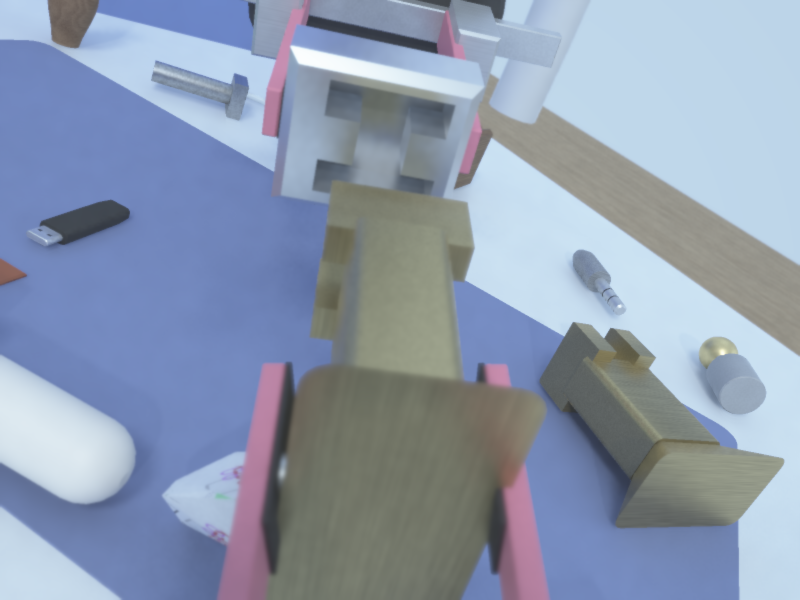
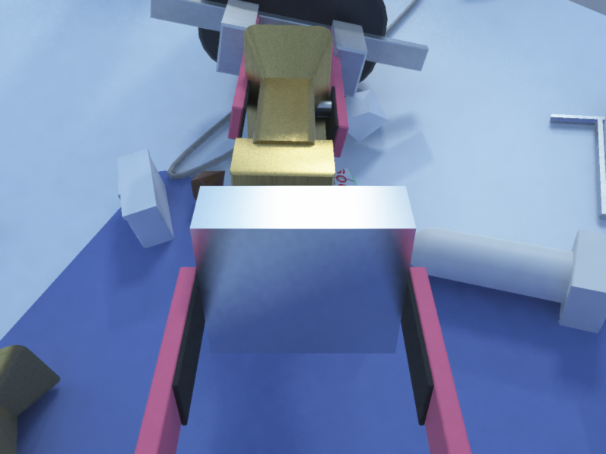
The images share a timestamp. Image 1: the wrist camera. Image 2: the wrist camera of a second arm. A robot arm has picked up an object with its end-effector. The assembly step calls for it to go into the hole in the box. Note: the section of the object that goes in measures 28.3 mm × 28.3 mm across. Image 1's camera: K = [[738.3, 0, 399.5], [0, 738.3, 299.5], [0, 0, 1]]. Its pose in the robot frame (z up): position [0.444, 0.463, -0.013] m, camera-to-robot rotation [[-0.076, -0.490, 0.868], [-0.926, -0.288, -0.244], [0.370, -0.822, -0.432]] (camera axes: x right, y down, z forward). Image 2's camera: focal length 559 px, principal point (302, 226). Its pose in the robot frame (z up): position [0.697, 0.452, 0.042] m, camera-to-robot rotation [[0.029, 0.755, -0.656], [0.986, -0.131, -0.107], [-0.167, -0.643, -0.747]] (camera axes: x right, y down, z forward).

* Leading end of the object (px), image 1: (388, 243)
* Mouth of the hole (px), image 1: (381, 149)
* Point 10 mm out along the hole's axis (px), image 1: (380, 170)
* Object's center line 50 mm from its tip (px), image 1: (388, 413)
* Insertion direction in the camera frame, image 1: [-0.01, -0.62, 0.78]
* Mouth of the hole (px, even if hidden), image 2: (294, 244)
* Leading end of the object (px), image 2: (282, 215)
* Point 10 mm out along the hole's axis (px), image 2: (295, 218)
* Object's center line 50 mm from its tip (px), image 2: (286, 127)
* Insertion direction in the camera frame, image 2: [0.00, 0.63, -0.77]
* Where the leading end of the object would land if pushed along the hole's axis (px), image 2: (279, 274)
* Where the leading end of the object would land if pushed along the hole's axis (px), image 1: (388, 188)
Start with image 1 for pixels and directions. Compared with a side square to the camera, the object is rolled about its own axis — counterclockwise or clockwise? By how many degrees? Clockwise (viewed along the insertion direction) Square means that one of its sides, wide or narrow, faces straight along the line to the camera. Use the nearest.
Clockwise, 10°
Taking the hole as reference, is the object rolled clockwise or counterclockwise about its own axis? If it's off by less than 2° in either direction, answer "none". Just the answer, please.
none
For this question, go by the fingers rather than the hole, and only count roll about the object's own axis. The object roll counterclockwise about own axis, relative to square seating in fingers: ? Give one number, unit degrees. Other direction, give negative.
-10
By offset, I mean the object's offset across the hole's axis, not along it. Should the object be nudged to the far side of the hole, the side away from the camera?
No
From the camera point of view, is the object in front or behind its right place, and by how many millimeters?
Behind, 10 mm
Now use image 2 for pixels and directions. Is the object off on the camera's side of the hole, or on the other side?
the other side
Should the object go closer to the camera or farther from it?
Closer
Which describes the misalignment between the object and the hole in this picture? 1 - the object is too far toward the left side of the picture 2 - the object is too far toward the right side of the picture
1
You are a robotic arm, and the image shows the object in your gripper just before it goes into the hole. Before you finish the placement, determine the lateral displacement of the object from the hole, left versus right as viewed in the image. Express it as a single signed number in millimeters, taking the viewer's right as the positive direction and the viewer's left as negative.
-3 mm
